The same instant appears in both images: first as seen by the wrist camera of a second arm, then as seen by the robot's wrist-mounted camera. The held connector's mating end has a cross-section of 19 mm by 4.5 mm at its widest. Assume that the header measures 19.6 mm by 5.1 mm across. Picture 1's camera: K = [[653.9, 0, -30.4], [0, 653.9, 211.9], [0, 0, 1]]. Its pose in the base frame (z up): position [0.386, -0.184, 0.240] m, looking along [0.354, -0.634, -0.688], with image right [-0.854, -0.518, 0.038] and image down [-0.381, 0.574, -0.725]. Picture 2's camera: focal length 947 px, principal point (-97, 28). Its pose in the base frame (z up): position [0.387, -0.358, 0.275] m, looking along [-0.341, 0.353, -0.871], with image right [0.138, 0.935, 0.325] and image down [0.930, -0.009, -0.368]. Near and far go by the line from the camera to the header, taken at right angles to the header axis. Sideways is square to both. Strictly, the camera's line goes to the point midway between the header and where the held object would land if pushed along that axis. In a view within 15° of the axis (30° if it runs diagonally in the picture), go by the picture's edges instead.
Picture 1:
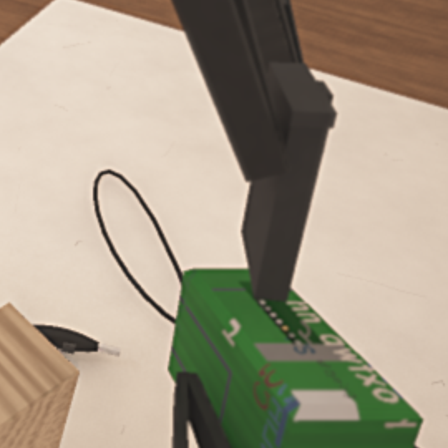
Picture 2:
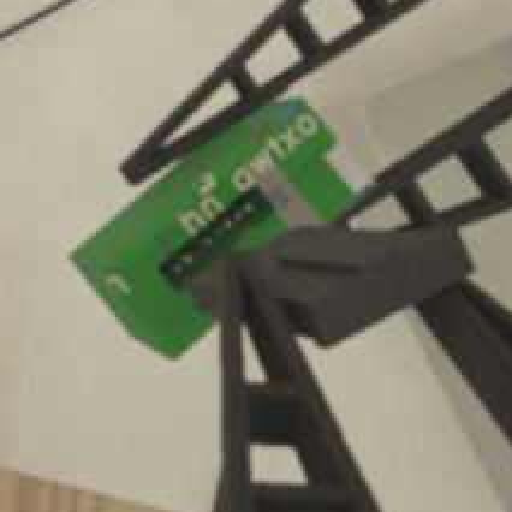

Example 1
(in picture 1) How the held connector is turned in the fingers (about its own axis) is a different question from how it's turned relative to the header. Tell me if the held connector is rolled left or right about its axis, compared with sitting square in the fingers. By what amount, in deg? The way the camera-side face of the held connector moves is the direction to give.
right, 24 degrees
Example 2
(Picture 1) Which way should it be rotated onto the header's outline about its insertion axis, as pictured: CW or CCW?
CCW
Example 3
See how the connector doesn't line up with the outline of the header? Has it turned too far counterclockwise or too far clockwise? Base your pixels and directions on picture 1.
clockwise
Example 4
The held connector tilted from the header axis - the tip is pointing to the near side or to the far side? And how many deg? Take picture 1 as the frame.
far side, 8 degrees
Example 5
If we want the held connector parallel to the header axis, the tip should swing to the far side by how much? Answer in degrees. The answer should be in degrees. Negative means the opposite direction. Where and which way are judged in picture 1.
-8
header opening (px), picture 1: (278, 310)
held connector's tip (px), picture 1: (261, 265)
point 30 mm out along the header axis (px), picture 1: (320, 128)
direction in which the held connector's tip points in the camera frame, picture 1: [0.04, 0.87, 0.49]
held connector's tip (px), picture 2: (247, 268)
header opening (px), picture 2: (217, 238)
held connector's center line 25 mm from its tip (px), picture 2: (367, 283)
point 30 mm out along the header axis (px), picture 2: (314, 254)
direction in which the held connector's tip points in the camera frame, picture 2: [-0.19, 0.17, 0.97]
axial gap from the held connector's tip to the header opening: 7 mm
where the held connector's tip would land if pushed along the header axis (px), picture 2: (226, 263)
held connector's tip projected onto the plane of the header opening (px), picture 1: (253, 306)
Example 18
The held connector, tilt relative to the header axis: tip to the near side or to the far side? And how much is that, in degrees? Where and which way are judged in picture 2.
near side, 8 degrees
